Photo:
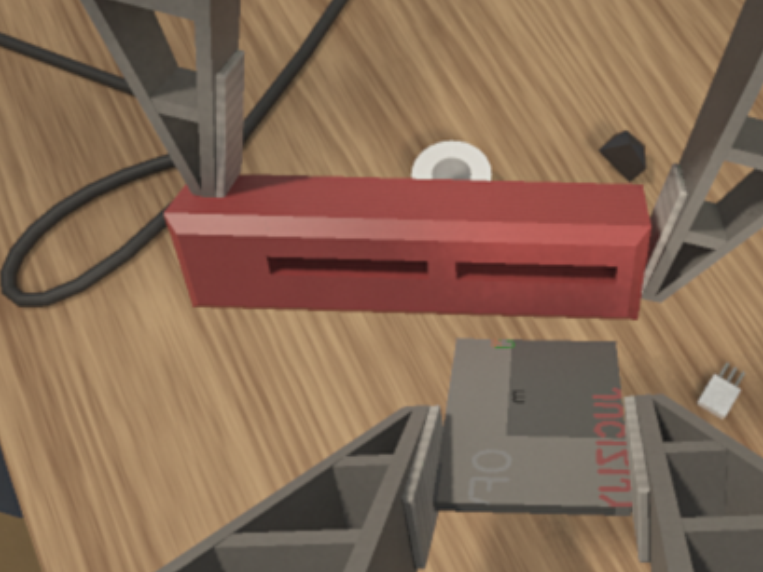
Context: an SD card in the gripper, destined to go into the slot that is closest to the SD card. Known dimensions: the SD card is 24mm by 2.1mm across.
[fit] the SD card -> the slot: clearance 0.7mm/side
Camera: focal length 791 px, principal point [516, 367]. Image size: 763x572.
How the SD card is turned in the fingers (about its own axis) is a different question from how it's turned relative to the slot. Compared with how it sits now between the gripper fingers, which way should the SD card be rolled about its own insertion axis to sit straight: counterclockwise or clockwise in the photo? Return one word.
counterclockwise
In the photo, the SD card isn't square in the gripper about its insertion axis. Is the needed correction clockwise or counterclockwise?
Counterclockwise
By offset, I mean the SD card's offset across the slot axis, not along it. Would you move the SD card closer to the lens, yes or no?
Yes
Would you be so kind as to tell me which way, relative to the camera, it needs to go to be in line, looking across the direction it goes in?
Toward the camera
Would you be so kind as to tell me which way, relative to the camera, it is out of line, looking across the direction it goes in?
Away from the camera
